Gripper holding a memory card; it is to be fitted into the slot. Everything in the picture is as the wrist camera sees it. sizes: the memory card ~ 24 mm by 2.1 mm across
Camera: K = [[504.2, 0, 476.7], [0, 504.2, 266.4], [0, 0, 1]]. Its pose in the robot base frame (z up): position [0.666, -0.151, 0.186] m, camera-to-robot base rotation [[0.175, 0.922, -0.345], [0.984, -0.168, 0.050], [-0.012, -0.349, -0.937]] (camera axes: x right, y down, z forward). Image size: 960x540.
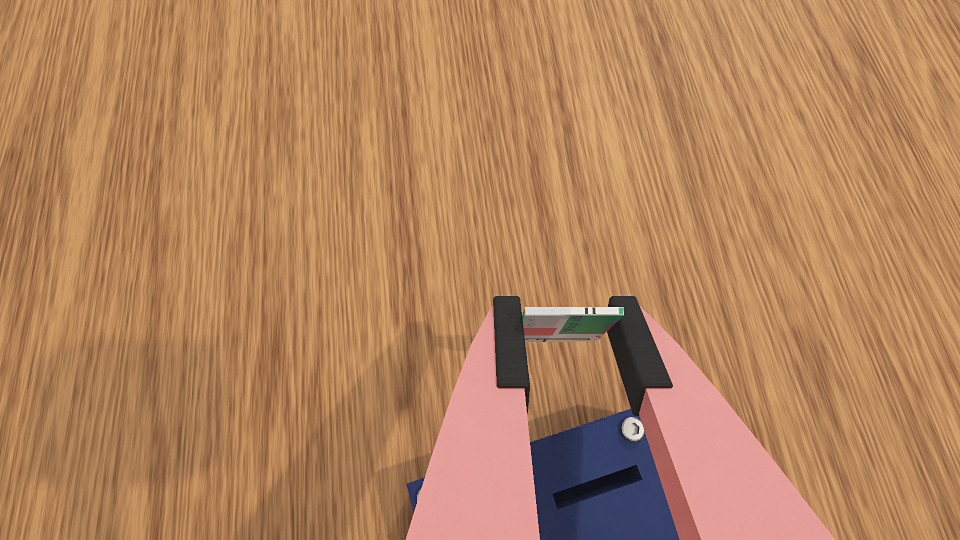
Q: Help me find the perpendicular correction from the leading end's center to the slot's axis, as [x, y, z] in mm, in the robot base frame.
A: [42.8, 3.3, 0.0]
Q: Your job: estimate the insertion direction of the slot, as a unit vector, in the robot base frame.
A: [0.00, 0.00, -1.00]
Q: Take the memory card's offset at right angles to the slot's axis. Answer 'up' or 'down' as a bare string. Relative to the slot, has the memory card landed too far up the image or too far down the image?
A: up
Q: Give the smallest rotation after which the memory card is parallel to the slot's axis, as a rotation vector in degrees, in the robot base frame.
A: [0, 0, 0]
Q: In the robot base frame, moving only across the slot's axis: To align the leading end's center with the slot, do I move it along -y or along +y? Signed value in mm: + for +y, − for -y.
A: 3.3
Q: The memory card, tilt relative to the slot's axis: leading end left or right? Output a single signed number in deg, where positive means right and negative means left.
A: 0
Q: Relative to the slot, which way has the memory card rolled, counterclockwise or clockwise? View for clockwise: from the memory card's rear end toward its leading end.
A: clockwise
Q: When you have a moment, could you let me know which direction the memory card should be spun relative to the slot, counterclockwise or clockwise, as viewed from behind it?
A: Counterclockwise
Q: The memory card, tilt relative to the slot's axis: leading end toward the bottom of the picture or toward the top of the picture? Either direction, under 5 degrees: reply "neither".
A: neither
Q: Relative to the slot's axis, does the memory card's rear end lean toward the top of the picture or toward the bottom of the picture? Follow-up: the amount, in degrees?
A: 0 degrees
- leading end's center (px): (556, 338)
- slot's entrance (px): (597, 486)
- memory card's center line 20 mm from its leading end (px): (566, 322)
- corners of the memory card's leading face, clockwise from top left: (516, 335), (595, 334), (596, 341), (516, 341)
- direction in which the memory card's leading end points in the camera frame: [0.01, 0.34, 0.94]
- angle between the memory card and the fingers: 55 degrees
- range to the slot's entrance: 16.2 cm
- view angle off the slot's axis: 12 degrees
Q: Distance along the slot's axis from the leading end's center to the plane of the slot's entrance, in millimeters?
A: Can't tell exactly when looking along the axis: about 2 to 19 mm. A look from the side would settle it.
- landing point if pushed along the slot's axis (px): (552, 343)
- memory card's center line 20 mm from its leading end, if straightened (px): (566, 322)
